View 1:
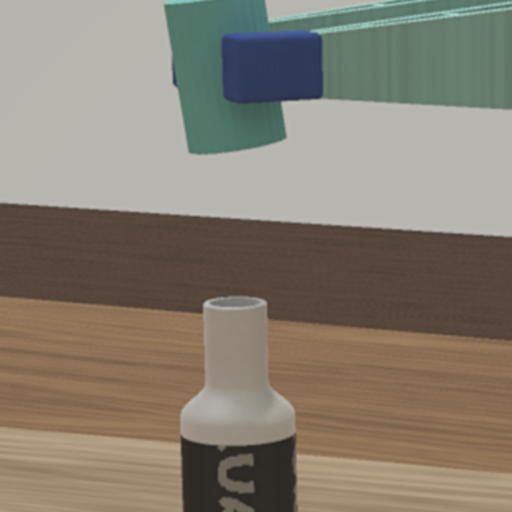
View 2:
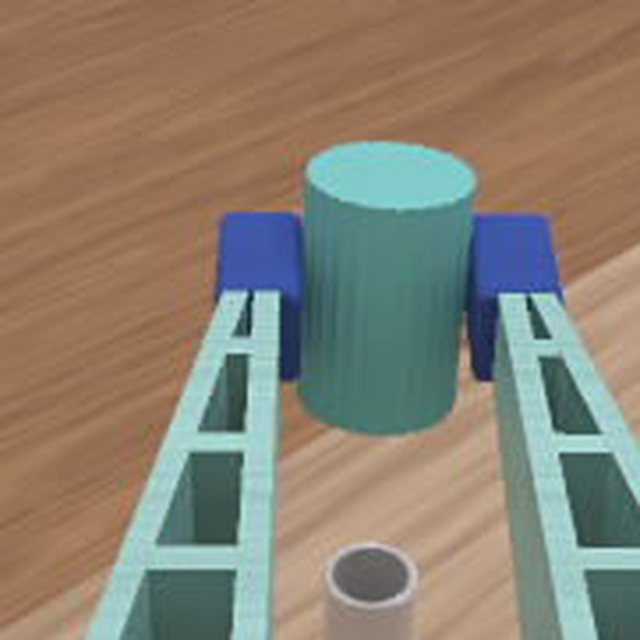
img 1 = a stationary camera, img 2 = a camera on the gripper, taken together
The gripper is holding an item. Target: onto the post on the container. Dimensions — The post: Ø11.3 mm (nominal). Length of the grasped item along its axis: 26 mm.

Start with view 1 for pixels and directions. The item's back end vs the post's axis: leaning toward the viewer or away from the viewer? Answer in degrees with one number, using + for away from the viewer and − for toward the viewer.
-0.5
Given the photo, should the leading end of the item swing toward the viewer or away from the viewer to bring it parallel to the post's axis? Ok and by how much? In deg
0.5 degrees toward
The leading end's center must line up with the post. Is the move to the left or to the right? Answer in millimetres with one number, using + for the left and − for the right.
1.1
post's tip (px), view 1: [235, 302]
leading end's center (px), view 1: [237, 144]
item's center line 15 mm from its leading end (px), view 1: [223, 60]
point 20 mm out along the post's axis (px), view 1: [232, 191]
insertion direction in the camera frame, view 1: [0.01, 0.98, 0.22]
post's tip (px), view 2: [370, 574]
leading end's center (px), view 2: [375, 394]
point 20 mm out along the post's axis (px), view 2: [374, 445]
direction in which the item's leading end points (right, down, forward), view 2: [-0.05, 0.89, 0.45]
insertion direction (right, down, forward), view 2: [-0.01, 0.82, 0.57]
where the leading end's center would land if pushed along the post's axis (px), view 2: [369, 581]
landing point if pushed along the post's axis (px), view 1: [241, 302]
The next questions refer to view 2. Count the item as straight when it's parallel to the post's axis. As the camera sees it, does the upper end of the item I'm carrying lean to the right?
Yes
